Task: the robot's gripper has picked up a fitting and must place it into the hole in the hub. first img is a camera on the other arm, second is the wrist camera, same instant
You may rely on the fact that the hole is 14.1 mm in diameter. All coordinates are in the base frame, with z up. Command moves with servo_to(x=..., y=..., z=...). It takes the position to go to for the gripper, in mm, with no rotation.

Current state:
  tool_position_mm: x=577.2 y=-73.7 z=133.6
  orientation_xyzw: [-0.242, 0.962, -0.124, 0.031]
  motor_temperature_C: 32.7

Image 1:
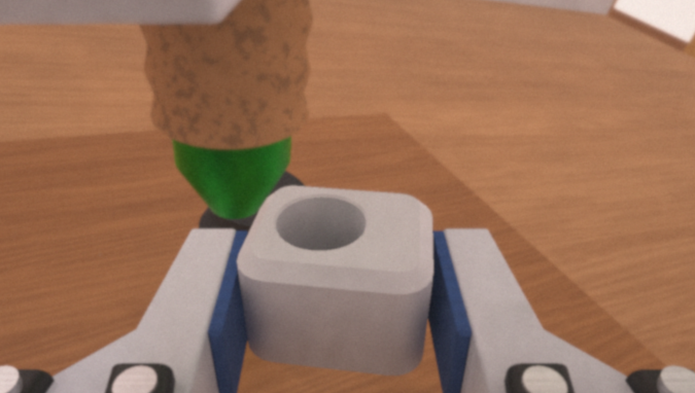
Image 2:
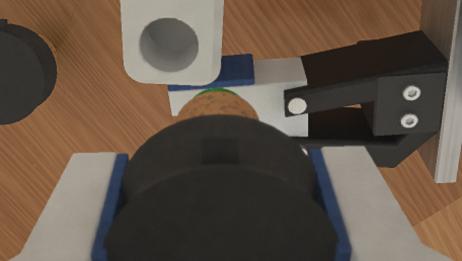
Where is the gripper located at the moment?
x=577.2 y=-73.7 z=133.6

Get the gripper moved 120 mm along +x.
servo_to(x=697.2, y=-73.7, z=133.6)
